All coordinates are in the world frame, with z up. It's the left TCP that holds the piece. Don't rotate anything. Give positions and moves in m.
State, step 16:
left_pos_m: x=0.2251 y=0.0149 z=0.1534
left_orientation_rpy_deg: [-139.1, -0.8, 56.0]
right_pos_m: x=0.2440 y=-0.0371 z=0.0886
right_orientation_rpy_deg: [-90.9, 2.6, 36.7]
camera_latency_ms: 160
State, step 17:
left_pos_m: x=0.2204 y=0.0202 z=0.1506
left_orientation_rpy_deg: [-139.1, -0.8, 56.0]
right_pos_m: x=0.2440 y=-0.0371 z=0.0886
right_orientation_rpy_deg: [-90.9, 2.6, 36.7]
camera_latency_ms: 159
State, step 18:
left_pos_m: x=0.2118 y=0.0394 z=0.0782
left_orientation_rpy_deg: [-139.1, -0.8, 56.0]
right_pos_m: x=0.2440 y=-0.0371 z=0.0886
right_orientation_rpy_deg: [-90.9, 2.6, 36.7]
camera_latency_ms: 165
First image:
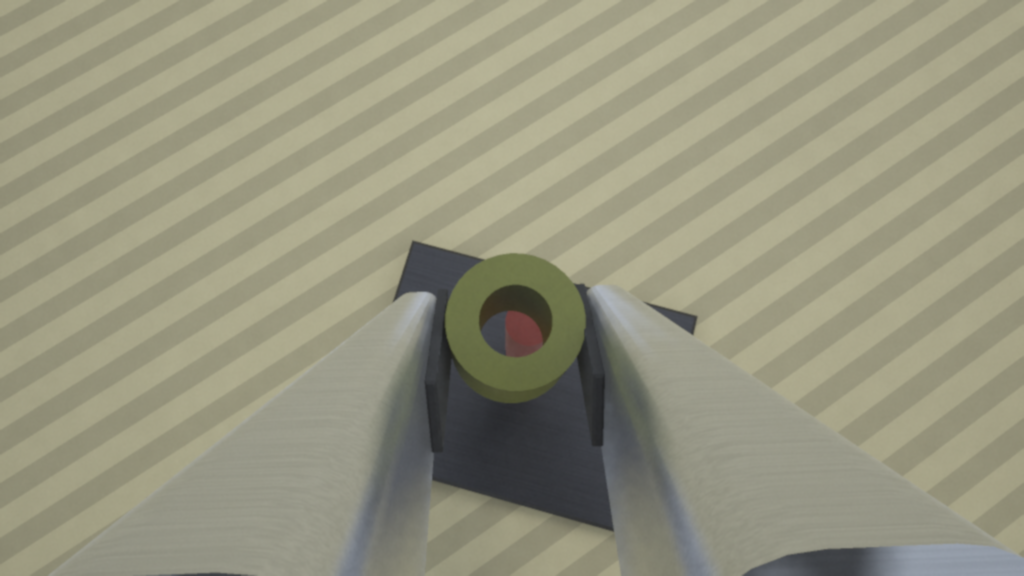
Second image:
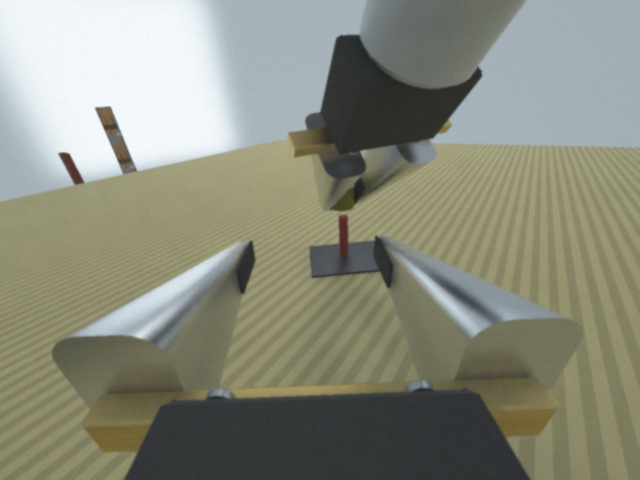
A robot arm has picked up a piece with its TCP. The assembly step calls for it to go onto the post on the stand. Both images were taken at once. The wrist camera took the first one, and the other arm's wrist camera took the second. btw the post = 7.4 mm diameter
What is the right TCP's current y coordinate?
-0.0371
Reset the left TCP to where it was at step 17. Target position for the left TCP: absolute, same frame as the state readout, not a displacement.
x=0.2204 y=0.0202 z=0.1506
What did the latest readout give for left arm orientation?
[-139.1, -0.8, 56.0]
